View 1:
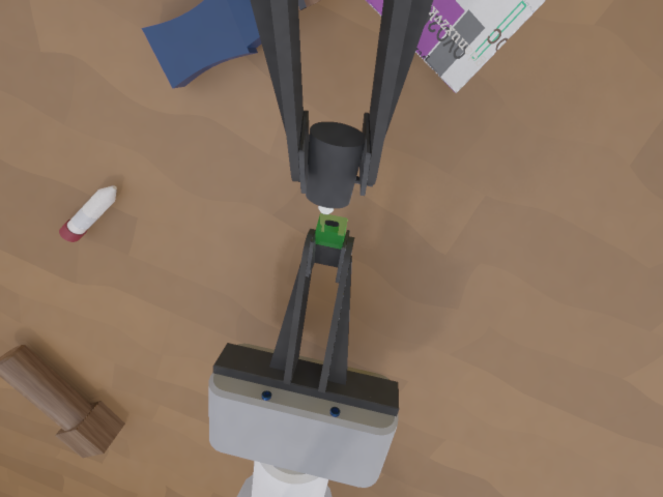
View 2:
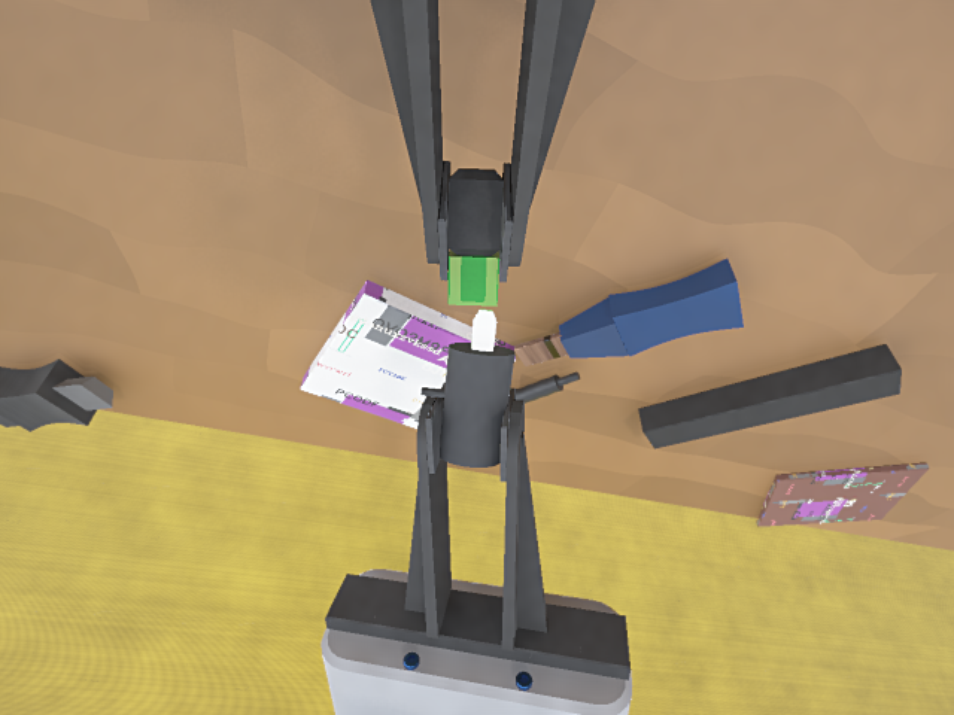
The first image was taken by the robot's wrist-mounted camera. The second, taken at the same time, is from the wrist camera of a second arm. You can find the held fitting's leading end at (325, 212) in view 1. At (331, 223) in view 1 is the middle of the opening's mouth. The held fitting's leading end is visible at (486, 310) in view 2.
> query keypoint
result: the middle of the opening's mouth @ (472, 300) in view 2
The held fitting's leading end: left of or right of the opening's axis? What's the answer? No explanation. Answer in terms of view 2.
Right
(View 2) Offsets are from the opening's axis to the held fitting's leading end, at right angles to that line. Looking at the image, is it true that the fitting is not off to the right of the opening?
No
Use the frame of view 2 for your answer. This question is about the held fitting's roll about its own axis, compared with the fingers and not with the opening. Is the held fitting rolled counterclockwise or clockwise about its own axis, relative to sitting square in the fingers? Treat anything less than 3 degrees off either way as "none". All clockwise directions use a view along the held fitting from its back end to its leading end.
Clockwise
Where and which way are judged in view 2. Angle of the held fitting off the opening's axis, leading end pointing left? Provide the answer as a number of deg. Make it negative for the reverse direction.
-3.9
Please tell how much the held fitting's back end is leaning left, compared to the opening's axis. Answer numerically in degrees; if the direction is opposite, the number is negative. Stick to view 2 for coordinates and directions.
3.9
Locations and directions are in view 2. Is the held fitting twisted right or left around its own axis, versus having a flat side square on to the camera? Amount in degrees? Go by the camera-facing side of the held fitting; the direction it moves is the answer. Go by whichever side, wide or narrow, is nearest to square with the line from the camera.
Hard to tell from this view: probably between 7.0 degrees left and 24.0 degrees right. A closer look or another angle would help.
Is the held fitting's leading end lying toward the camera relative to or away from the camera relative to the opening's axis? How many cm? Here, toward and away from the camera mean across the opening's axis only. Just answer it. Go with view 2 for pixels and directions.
Away, 0.22 cm
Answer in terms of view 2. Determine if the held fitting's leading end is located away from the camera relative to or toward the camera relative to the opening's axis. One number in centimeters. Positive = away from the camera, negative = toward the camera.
0.22
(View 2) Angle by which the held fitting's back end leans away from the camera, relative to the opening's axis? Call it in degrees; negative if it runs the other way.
-4.1
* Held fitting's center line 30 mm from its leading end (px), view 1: (334, 158)
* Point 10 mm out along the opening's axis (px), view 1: (333, 206)
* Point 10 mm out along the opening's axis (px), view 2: (471, 341)
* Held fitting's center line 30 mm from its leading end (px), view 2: (473, 424)
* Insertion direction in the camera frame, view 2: [0.03, -0.91, -0.41]
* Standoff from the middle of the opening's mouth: 0.30 cm
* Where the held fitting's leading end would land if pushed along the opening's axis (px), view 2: (486, 297)
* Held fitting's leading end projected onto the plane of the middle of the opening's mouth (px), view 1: (324, 217)
